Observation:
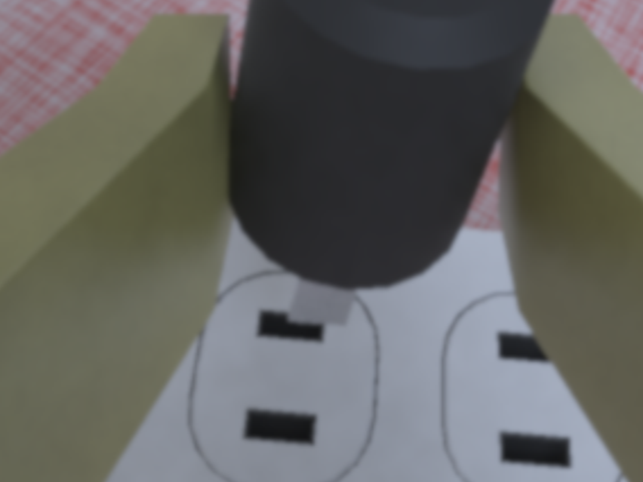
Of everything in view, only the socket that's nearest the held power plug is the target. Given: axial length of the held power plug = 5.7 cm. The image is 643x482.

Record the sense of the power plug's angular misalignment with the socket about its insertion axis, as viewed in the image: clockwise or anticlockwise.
anticlockwise

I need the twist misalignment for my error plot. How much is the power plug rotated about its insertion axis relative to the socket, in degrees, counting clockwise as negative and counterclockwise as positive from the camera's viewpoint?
3°

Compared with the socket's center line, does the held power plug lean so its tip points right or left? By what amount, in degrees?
5° left

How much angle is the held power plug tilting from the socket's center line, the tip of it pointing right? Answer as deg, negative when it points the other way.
-5

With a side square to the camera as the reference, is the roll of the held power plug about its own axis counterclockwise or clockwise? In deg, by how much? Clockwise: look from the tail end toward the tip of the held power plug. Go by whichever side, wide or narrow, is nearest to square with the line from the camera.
12° counterclockwise

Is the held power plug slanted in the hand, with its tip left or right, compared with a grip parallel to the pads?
Left

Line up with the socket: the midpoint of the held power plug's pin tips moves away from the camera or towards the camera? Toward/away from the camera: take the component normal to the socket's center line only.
Towards

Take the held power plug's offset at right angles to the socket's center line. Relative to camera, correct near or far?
Near

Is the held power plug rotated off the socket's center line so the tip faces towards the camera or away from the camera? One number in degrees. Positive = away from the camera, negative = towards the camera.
0

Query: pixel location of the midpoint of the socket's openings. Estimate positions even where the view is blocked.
x=285, y=374

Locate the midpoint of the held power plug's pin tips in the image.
x=318, y=265

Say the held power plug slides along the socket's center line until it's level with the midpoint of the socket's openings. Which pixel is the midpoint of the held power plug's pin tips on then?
x=311, y=351

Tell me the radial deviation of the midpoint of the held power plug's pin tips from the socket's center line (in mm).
4.3
